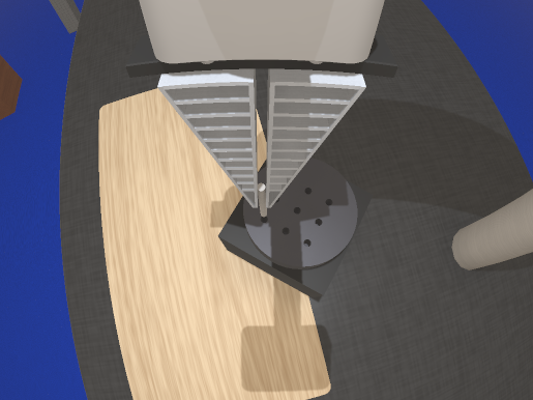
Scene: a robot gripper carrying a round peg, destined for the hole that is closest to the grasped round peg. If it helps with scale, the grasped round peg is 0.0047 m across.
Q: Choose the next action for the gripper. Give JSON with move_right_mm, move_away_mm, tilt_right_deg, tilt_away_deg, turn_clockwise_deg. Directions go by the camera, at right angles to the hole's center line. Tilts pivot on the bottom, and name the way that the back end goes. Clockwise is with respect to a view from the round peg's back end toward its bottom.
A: {"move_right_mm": 0.3, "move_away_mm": 0.3, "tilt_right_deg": 2, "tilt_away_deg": 2, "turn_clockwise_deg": 0}
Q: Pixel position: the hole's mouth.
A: (264, 219)
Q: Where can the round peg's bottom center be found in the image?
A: (263, 213)
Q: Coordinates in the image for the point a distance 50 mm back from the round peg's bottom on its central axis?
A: (261, 191)
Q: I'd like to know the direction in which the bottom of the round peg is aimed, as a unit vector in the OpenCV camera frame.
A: [0.03, 0.23, 0.97]
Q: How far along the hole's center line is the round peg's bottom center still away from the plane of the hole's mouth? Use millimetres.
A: Can't tell exactly at this size: about 4 to 29 mm. A closer look would help.
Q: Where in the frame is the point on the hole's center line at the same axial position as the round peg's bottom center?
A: (264, 213)
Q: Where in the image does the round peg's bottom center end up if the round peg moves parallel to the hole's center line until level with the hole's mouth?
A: (263, 219)
